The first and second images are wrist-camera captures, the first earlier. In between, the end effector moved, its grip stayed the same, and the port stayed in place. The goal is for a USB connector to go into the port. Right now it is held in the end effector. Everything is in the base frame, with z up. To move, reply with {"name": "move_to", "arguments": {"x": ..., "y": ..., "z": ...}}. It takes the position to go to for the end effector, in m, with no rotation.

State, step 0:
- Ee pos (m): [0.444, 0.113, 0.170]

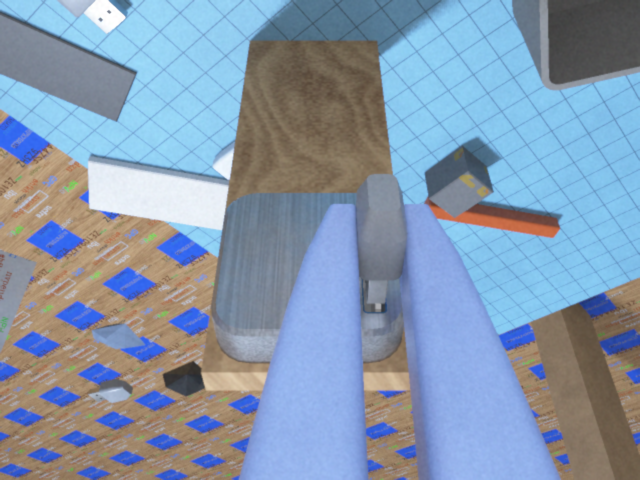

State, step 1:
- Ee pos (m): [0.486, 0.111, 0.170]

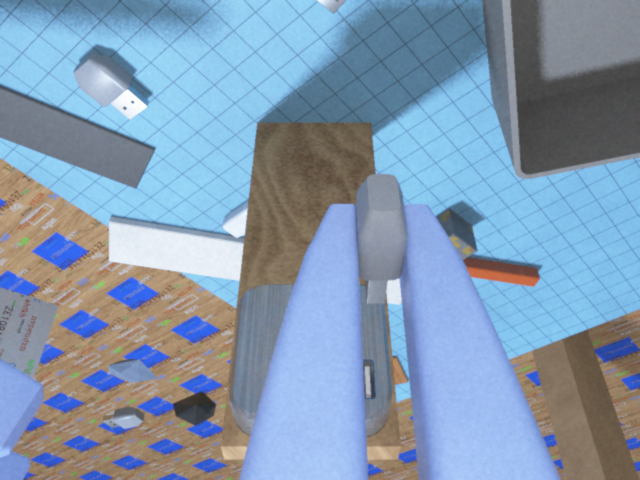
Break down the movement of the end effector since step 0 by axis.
[0.042, -0.002, 0.000]

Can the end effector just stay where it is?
{"name": "move_to", "arguments": {"x": 0.486, "y": 0.111, "z": 0.170}}
